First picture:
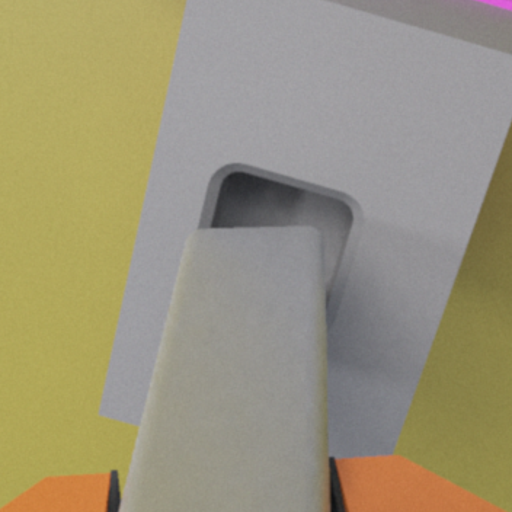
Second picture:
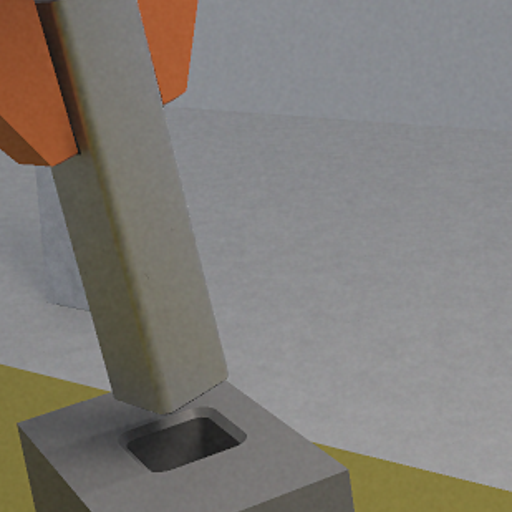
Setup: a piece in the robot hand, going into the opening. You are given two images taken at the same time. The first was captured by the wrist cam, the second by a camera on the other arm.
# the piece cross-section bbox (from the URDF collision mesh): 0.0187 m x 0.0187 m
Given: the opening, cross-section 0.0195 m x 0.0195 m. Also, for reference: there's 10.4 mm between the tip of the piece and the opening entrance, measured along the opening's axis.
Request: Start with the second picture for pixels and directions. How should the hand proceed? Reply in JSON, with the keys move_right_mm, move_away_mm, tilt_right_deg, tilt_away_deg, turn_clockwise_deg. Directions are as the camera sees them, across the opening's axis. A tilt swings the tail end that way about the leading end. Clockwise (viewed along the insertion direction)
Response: {"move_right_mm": 0.1, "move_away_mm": -2.3, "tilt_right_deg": 4, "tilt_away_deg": 1, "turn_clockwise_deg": 17}
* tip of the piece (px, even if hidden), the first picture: (256, 292)
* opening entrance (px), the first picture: (273, 253)
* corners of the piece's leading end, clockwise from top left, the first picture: (187, 231), (320, 227), (322, 350), (196, 353)
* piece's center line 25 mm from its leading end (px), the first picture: (249, 369)
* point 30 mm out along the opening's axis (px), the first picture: (248, 333)
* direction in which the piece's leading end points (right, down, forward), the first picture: [0.04, -0.53, 0.85]
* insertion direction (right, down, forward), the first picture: [0.12, -0.51, 0.85]
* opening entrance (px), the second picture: (181, 438)
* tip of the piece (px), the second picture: (171, 387)
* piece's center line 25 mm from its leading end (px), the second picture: (142, 277)
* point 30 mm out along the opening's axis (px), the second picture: (157, 303)
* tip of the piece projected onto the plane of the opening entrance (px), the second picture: (179, 433)
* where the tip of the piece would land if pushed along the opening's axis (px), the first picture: (264, 267)
